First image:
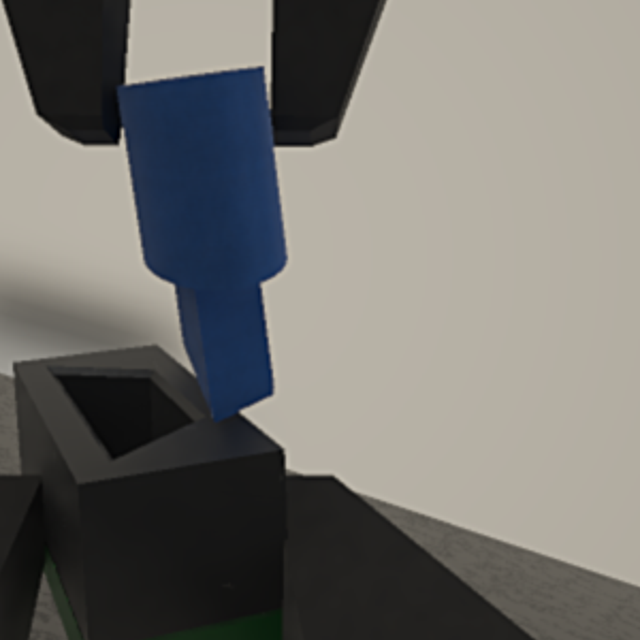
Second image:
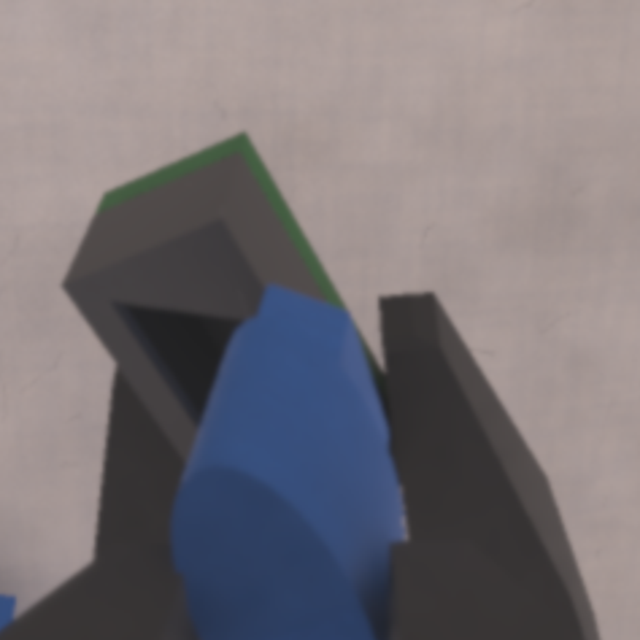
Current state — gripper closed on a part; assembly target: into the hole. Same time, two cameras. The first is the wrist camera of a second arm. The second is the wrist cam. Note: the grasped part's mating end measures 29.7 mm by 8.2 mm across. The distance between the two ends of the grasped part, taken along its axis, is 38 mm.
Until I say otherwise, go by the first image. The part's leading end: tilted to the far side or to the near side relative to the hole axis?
far side
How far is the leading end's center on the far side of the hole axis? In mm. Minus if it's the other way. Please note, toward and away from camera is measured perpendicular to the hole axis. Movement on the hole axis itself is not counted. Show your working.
The first image: leading end at [229, 378], hole at [126, 398]
The second image: leading end at [337, 375], hole at [239, 404]
Let g be the gap along the axis, d the offset away from the first image's camera, and s the offset to the right in the first image
s ≈ 12.9 mm
In the first image it looks 1.7 mm out along the axis: 0.95 g + 0.3 d - 0.02 s = 1.7
In the second image it looks -5.4 mm out along the axis: 0.62 g - 0.73 d - 0.28 s = -5.4
Solving: g = 1.0 mm, d = 3.3 mm
Final answer: 3.3
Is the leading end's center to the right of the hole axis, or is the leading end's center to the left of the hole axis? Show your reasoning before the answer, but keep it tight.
Leading end at [229, 378], hole at [126, 398]
Gap along the axis ≈ 0.9 mm
Pushed straight in, it lands at [229, 385]
Its miss has a component of 103.6 px right
Scale that way ≈ 8.05 px/mm
Offset = 103.6 / 8.05 = 12.9 mm
Final answer: right
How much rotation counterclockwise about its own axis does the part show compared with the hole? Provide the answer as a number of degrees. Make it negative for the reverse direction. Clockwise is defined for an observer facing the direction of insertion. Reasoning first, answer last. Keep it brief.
Across its leading end, its midline runs from [198, 383] to [259, 372]
Matched to the hole, that would run from [200, 385] to [257, 371]
So it's rolled about 11° clockwise
Final answer: -11
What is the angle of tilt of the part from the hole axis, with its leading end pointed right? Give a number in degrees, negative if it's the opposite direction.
6
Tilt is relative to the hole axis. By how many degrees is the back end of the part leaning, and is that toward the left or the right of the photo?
6°, toward the left.
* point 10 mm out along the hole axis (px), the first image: [121, 318]
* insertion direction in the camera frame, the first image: [0.04, 0.99, 0.16]
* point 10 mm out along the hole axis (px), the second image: [229, 457]
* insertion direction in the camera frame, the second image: [0.03, -0.51, 0.86]
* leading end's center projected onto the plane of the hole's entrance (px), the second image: [338, 371]
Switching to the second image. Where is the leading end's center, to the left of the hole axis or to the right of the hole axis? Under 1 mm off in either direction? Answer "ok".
right
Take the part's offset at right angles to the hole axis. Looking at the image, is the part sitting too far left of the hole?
No
